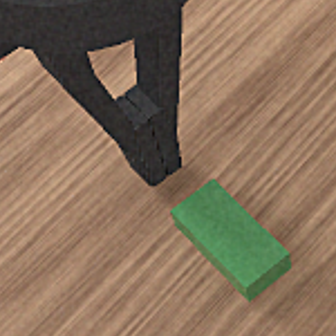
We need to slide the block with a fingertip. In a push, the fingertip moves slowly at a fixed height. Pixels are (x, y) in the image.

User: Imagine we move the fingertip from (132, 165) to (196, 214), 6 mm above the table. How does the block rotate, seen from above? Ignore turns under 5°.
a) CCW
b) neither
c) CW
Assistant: b
